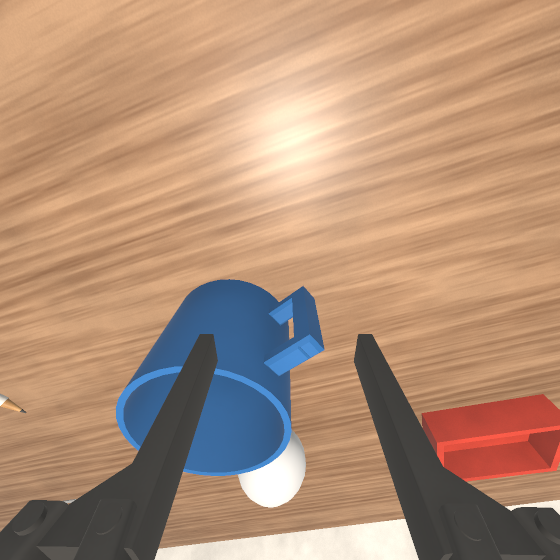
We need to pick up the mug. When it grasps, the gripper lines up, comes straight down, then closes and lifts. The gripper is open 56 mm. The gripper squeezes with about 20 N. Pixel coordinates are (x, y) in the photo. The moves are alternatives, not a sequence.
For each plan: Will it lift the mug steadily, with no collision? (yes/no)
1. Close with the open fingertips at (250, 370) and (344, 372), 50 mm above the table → yes
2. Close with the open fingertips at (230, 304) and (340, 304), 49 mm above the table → no
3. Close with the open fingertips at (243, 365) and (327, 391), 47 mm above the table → yes
